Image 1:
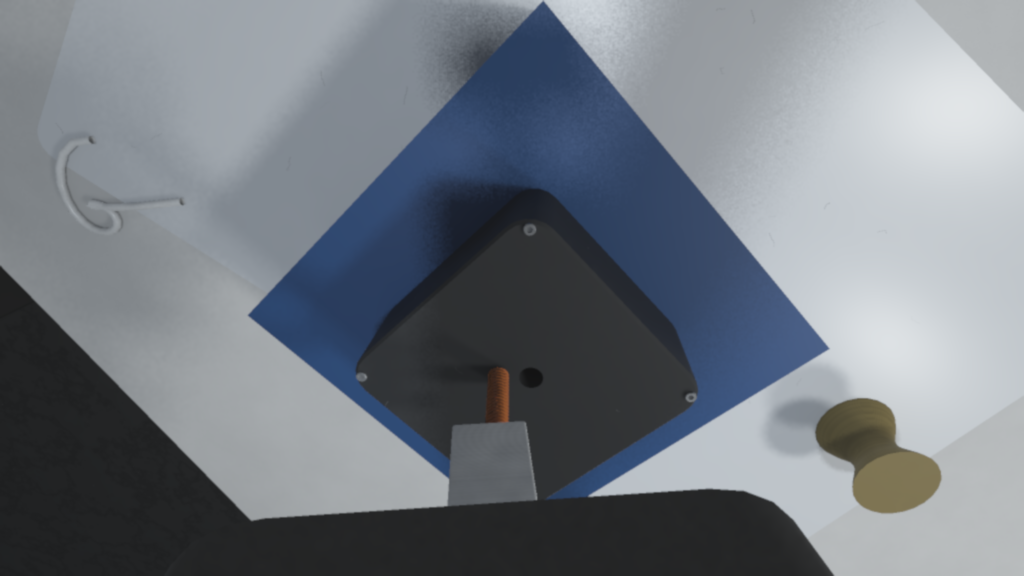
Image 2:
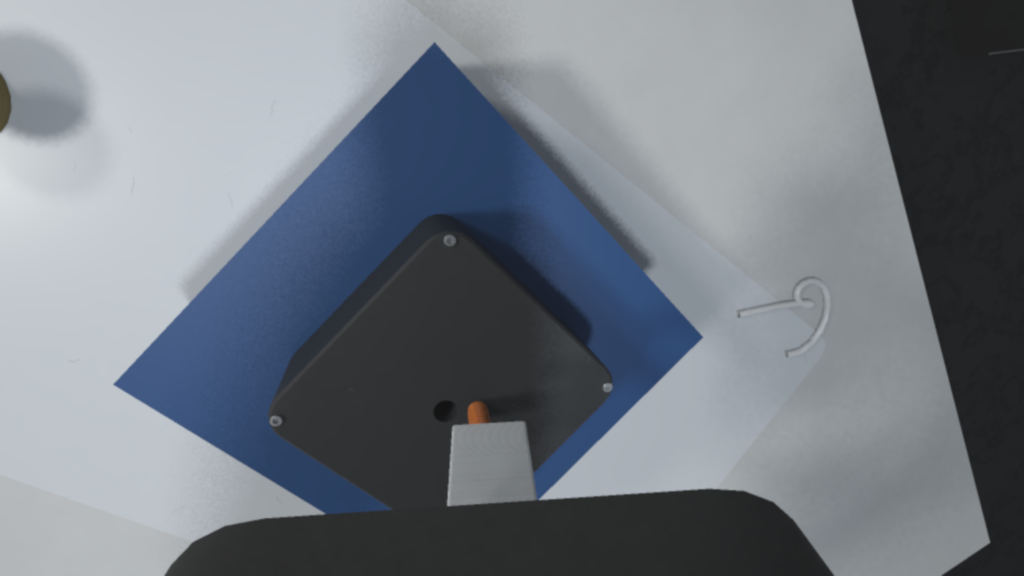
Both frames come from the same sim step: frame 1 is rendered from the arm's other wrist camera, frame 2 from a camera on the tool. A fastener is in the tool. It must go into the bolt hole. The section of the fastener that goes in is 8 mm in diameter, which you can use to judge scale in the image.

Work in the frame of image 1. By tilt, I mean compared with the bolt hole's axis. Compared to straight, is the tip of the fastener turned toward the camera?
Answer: Yes
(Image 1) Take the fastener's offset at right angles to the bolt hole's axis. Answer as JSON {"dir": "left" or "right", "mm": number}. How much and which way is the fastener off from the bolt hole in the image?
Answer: {"dir": "left", "mm": 12.3}
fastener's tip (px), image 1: (498, 375)
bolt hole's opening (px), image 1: (531, 377)
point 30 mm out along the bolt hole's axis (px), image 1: (526, 430)
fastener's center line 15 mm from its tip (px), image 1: (497, 402)
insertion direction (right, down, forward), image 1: [0.08, -0.42, 0.90]
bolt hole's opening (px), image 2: (445, 411)
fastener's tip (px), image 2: (477, 410)
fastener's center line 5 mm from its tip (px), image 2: (478, 416)
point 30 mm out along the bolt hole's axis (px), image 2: (454, 456)
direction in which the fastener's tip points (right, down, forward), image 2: [-0.14, -0.22, 0.97]
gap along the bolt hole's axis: 0.6 mm
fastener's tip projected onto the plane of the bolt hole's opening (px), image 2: (477, 409)
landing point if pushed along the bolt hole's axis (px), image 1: (498, 374)
